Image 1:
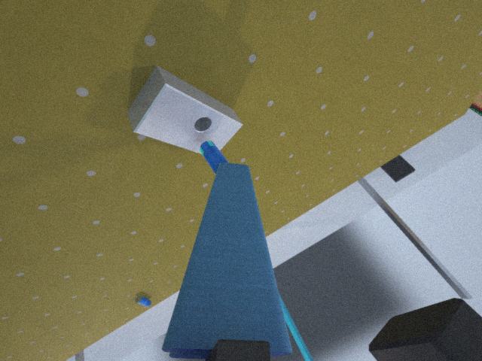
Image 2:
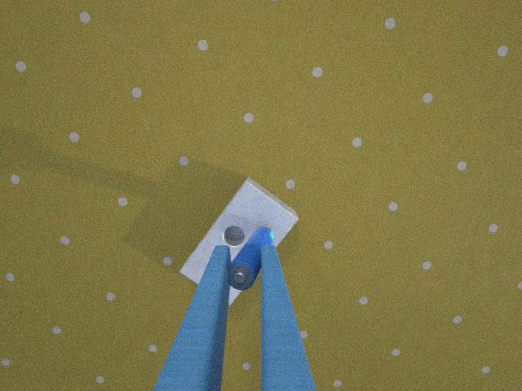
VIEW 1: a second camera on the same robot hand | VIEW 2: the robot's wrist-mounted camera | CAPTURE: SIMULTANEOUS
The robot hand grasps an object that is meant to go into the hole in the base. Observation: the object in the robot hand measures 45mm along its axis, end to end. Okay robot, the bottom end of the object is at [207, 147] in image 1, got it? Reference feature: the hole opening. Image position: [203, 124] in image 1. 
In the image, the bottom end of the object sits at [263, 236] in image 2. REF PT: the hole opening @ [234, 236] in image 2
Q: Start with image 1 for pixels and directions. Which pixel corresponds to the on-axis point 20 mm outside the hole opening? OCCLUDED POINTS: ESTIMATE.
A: [215, 146]
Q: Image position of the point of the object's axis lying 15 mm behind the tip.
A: [216, 160]
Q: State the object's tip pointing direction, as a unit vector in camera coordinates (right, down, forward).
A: [-0.46, -0.61, 0.65]
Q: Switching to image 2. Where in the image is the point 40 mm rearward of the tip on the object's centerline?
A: [242, 271]
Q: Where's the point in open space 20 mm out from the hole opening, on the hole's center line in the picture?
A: [229, 251]
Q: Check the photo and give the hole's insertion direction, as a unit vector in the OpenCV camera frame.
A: [0.00, -0.18, 0.98]
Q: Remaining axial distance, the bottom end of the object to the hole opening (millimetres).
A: 5 mm
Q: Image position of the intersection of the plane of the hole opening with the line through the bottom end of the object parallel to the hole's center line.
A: [263, 233]
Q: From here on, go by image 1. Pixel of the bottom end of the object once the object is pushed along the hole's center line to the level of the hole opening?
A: [204, 142]
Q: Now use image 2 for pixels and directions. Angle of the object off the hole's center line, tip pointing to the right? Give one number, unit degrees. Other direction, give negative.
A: 11.4
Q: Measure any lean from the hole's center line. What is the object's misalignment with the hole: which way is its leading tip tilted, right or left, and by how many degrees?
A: Right, 11.4 degrees
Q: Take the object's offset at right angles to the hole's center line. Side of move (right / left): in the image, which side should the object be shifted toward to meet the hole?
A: Left
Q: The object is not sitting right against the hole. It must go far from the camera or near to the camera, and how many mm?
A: Far from the camera, by 4 mm.
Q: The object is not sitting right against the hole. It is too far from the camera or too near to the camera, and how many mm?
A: Too near to the camera, by 4 mm.
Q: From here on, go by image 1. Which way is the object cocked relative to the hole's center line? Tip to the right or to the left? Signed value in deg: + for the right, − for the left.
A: -5.2
